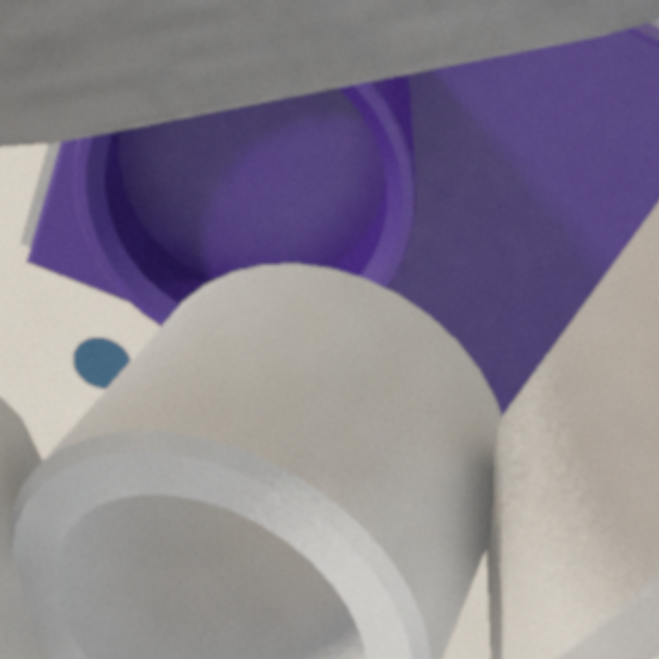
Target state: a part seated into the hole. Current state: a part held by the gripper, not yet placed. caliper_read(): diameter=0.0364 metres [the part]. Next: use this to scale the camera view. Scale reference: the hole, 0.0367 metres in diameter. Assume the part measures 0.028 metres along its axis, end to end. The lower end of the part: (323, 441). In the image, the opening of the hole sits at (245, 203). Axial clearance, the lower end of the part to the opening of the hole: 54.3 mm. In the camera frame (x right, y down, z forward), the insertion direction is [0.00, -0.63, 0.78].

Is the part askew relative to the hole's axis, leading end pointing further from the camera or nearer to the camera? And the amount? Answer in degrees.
nearer, 5°
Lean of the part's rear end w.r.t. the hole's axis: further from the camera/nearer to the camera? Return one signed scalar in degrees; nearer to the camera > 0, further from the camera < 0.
-5
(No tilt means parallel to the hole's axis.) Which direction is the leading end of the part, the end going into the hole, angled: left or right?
right
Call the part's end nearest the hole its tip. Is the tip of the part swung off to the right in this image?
Yes.
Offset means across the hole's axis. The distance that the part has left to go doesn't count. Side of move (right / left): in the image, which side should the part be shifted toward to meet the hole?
Left
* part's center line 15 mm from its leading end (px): (265, 536)
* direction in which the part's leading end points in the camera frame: [0.30, -0.63, 0.71]
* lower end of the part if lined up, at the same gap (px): (197, 427)
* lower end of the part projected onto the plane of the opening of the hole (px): (337, 214)
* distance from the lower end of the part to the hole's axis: 11.9 mm
